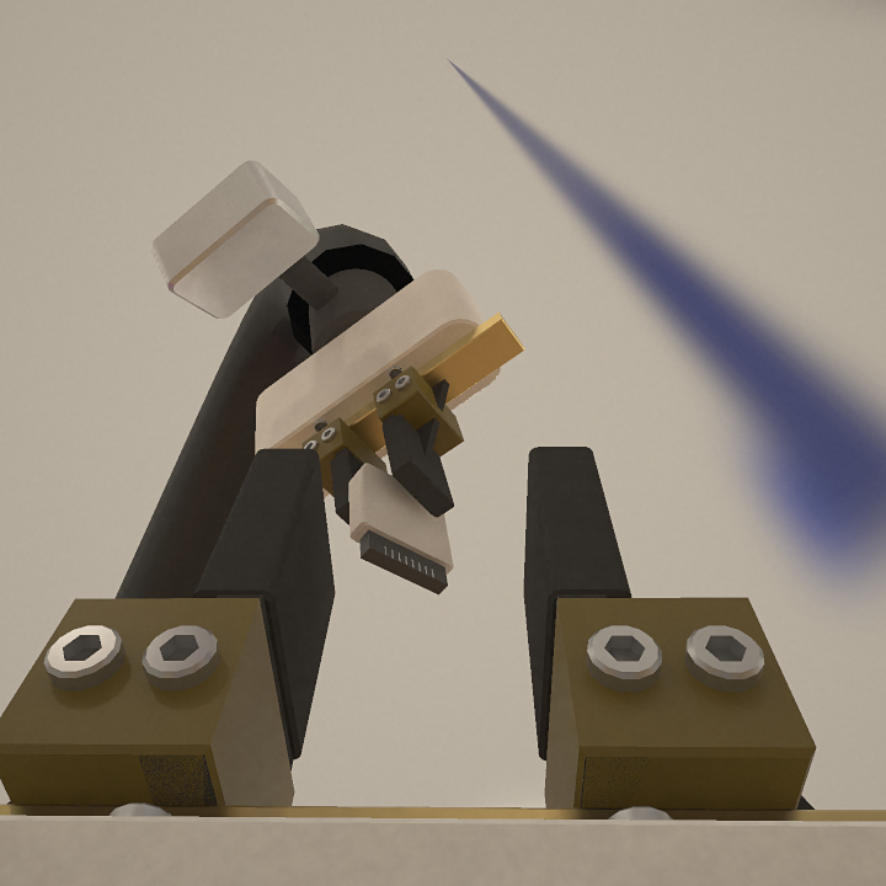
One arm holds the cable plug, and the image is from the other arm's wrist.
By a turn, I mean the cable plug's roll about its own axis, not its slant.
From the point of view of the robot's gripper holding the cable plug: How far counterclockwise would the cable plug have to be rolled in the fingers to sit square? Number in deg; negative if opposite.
+18
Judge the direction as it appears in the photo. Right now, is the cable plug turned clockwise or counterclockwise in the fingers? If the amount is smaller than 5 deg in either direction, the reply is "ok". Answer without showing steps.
Counterclockwise
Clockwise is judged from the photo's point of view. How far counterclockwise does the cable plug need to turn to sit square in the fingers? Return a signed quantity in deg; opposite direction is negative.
-18
